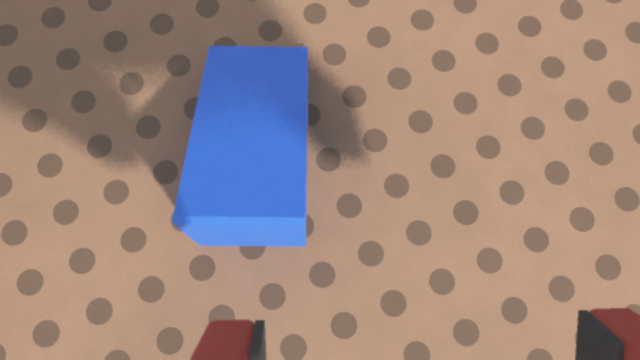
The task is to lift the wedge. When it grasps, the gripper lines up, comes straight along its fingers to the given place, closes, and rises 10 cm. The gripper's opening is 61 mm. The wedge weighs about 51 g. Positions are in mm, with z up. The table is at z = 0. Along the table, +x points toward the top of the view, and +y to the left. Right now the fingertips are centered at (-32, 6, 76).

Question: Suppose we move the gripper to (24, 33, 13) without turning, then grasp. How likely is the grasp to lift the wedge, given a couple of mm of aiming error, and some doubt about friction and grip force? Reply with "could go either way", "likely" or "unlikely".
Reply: could go either way

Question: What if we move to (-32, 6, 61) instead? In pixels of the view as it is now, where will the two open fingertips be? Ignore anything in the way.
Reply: (271, 358) and (545, 350)
